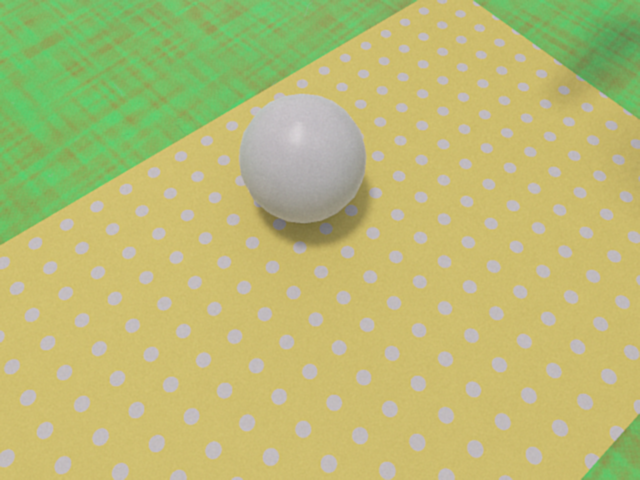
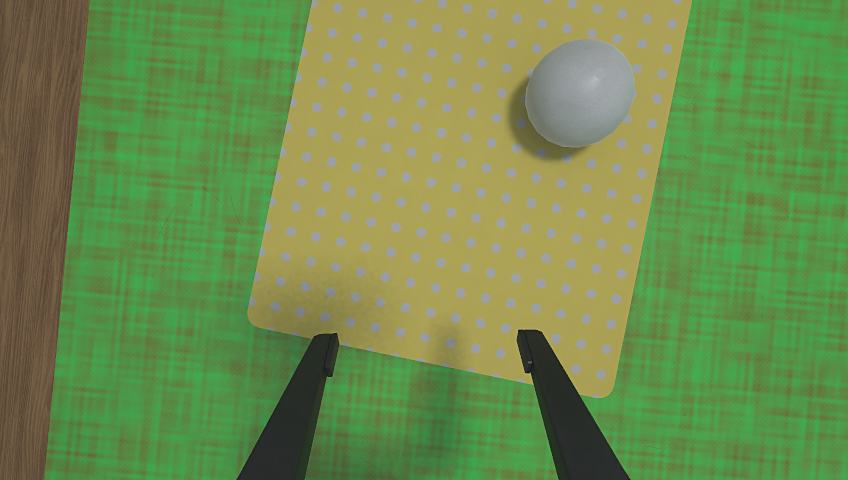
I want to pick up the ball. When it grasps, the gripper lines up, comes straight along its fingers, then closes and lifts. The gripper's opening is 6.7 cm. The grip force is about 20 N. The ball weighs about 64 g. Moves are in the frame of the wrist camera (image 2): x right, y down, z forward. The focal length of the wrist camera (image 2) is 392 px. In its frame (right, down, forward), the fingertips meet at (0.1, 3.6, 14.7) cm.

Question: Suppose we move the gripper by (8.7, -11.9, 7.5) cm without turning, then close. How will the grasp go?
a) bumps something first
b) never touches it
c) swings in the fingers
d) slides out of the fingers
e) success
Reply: e

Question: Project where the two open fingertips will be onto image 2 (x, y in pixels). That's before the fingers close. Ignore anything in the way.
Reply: (521, 95) and (639, 92)

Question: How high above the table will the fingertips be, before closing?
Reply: 3.6 cm

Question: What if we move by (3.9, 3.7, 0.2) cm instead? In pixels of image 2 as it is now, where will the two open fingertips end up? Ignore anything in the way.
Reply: (443, 431) and (618, 428)

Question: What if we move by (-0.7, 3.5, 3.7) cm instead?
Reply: (340, 392) and (483, 390)

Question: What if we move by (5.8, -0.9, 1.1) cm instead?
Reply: (487, 309) and (653, 306)
